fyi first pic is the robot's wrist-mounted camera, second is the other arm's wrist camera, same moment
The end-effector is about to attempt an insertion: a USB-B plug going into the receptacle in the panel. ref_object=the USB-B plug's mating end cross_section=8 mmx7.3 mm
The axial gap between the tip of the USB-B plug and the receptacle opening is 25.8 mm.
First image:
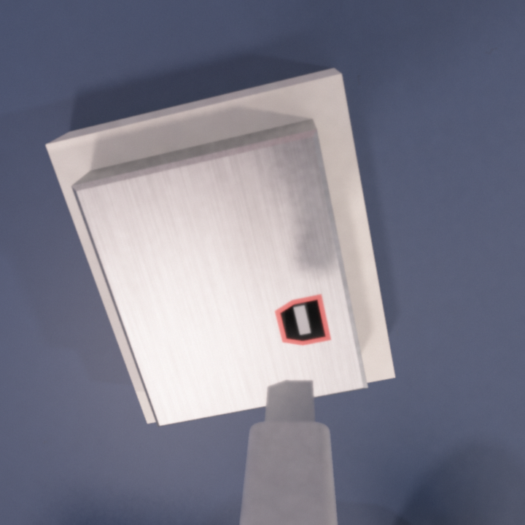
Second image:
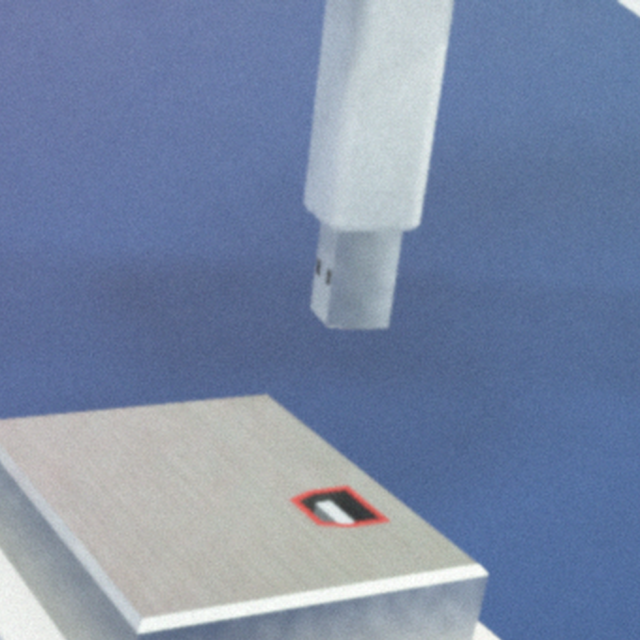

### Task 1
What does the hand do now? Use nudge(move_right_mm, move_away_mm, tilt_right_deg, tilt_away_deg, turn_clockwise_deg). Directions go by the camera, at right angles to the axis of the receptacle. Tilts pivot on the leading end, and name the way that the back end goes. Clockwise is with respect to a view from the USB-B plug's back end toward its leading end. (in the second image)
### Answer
nudge(2.6, 1.9, 2, 1, -11)
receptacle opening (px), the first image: [302, 322]
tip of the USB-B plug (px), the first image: [290, 400]
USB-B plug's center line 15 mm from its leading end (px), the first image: [289, 463]
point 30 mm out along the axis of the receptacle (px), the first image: [311, 411]
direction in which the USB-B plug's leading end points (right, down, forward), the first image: [0.05, -0.38, 0.92]
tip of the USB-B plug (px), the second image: [346, 317]
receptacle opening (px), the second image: [336, 507]
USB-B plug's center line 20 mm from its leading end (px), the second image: [369, 147]
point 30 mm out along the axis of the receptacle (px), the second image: [374, 282]
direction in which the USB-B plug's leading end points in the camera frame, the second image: [-0.07, 0.86, 0.51]
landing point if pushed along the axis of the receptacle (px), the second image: [315, 511]
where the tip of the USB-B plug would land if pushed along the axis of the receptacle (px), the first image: [286, 325]
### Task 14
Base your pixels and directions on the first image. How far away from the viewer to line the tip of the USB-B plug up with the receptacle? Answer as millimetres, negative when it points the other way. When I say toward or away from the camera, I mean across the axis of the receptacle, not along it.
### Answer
-0.6
